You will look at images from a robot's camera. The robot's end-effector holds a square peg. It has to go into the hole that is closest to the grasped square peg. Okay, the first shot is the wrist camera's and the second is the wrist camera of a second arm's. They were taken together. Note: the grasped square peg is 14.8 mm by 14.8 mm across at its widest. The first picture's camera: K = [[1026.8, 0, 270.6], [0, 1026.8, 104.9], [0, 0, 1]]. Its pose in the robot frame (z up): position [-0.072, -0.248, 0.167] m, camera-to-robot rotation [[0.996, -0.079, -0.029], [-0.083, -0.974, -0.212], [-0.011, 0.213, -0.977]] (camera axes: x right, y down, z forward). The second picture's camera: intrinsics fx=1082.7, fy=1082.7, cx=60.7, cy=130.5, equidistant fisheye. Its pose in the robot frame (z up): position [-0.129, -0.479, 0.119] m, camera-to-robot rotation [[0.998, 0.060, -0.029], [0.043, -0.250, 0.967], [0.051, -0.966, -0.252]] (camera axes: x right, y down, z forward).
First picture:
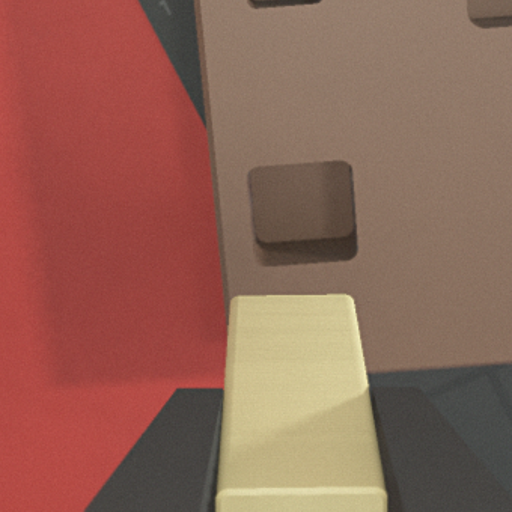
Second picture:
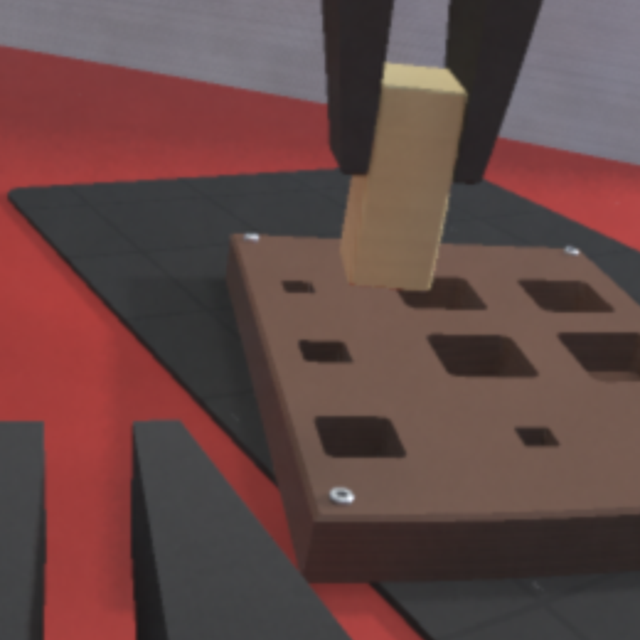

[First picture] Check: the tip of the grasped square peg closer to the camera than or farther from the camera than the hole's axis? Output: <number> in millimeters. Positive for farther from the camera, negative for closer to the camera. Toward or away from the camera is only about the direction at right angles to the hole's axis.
+4.8
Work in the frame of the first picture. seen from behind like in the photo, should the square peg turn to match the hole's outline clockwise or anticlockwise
anticlockwise
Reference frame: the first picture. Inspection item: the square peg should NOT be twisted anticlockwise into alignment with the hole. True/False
False
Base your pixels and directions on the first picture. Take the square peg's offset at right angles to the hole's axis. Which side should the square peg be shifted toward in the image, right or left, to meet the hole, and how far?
Right, 2.1 mm
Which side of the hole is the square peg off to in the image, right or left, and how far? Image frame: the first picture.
Left, 2.1 mm
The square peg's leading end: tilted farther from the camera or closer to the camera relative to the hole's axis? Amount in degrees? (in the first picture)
closer, 5°
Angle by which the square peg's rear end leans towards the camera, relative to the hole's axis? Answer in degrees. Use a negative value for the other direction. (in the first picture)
-5
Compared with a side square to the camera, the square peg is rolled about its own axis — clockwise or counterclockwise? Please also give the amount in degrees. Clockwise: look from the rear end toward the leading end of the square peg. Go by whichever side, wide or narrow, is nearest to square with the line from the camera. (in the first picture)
clockwise, 2°
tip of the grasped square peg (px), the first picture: [292, 348]
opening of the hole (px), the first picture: [302, 214]
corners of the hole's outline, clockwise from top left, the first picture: [245, 167], [352, 159], [359, 260], [254, 267]
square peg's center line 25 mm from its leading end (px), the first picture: [298, 480]
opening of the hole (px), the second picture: [359, 436]
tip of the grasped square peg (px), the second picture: [383, 270]
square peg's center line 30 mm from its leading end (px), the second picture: [411, 111]
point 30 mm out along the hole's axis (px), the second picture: [384, 296]
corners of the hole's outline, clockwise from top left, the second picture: [311, 415], [389, 416], [409, 458], [325, 457]
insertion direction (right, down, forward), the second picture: [-0.05, 0.97, 0.25]
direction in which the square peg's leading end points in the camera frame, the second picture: [-0.06, 0.94, 0.33]
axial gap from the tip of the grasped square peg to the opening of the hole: 36.9 mm
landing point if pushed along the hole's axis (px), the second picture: [352, 448]
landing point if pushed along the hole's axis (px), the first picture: [290, 243]
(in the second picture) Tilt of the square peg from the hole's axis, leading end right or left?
left
